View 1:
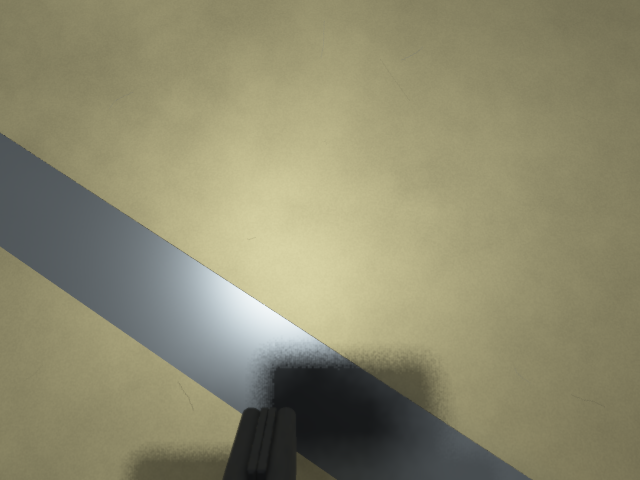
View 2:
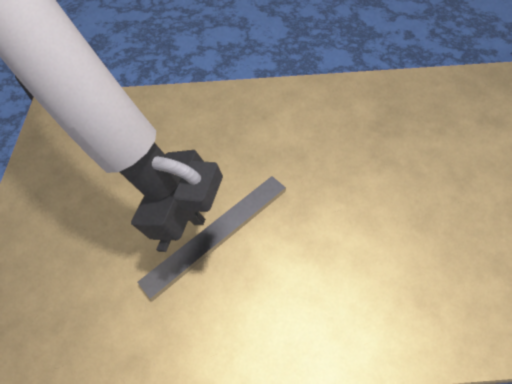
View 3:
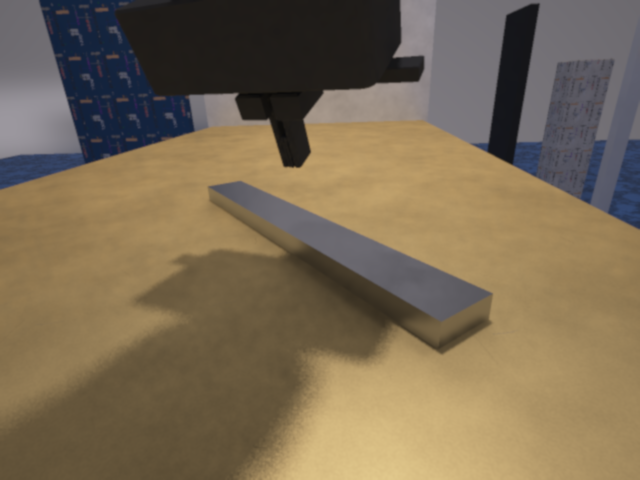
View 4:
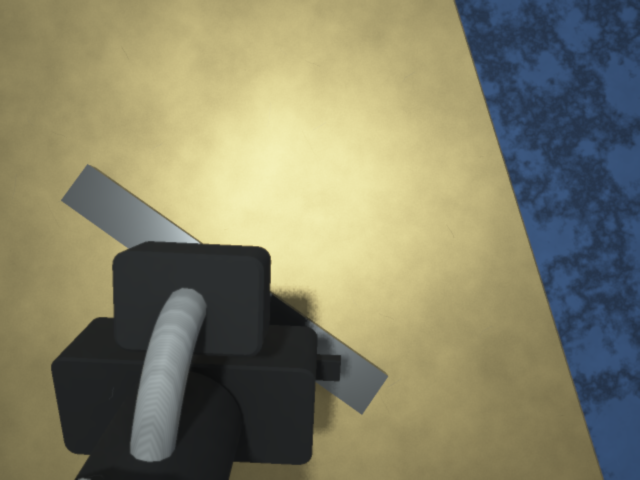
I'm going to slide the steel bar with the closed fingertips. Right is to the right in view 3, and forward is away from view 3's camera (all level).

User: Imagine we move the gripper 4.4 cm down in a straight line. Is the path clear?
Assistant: No
